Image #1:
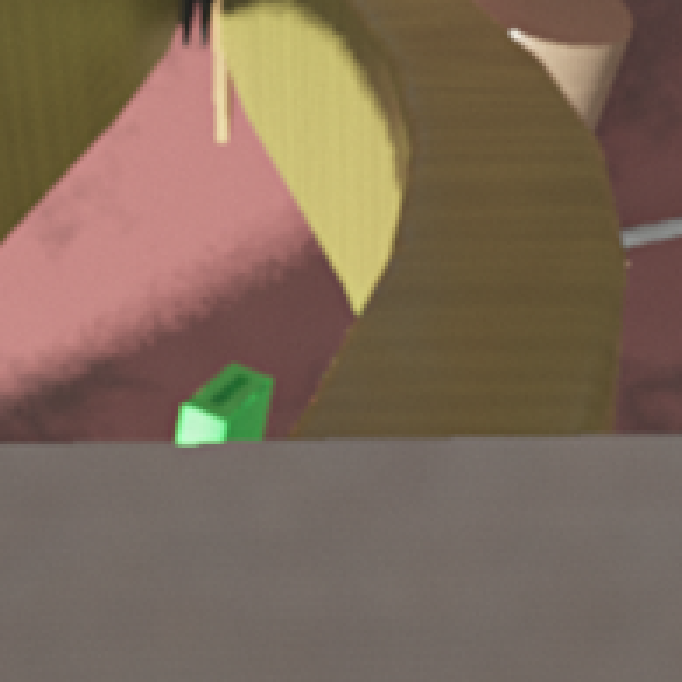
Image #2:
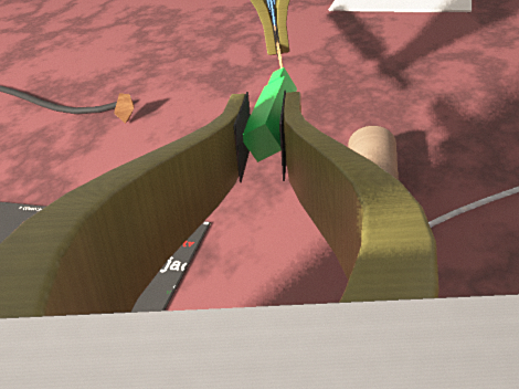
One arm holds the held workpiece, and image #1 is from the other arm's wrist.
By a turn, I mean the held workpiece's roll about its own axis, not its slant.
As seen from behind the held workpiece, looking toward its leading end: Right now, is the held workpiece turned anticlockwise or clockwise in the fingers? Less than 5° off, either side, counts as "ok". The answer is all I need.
anticlockwise
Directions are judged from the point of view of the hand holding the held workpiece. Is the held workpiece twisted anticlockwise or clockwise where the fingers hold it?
anticlockwise
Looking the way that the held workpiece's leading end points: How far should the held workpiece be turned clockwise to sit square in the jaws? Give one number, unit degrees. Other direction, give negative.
28
